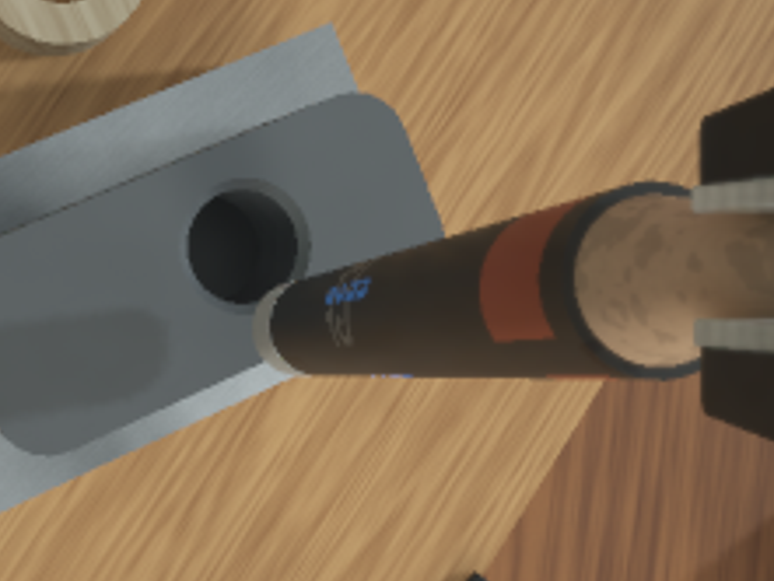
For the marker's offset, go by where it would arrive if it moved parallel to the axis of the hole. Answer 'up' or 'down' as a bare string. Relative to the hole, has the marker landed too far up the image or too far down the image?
down
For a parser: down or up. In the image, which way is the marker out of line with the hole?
down
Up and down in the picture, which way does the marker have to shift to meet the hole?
Up
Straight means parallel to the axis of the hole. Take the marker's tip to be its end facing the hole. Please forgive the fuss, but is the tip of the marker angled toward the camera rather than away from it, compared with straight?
No
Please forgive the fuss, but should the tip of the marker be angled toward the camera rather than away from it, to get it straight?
Yes
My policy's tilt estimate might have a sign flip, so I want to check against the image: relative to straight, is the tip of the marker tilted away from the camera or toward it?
The tip is tilted away from the camera.
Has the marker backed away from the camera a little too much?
Yes
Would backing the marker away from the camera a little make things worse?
Yes
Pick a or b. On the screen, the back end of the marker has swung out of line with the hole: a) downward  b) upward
b
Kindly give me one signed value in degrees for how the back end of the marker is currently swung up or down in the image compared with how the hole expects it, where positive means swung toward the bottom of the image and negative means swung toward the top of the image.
-4°
